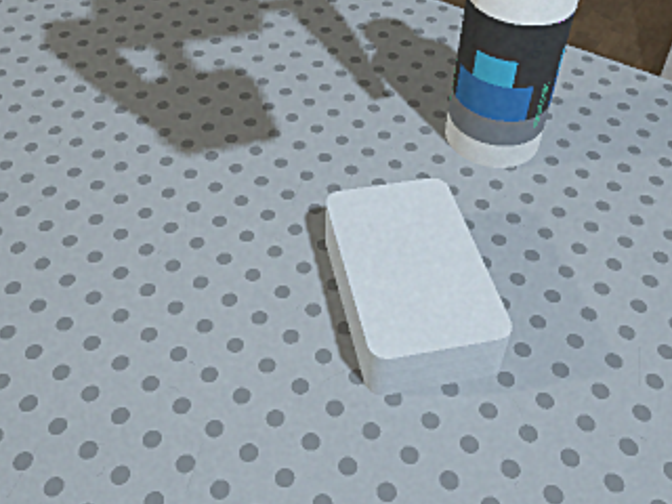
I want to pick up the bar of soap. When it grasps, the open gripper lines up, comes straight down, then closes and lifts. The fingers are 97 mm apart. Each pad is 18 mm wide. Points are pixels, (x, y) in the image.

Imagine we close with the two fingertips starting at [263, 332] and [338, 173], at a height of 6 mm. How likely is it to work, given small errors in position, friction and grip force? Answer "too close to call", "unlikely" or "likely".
unlikely
